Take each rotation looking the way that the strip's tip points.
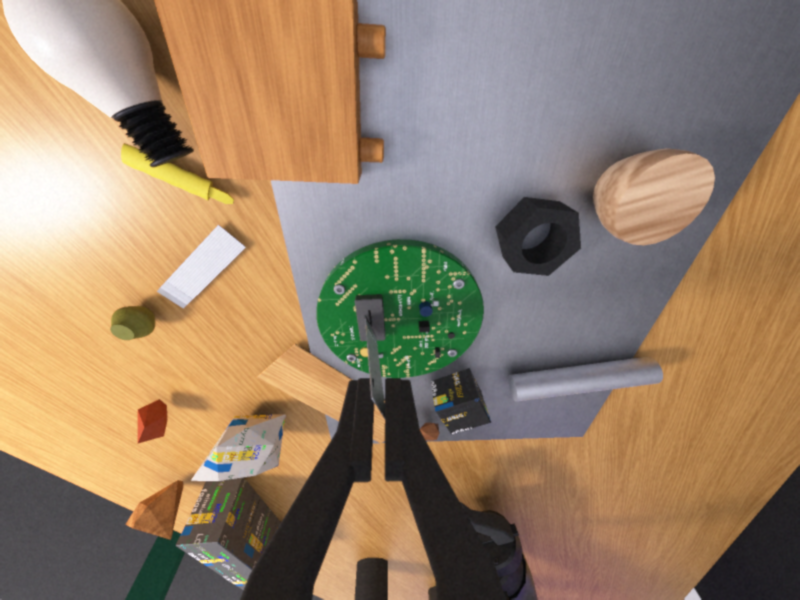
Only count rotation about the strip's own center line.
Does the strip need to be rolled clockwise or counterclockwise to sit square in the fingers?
Clockwise
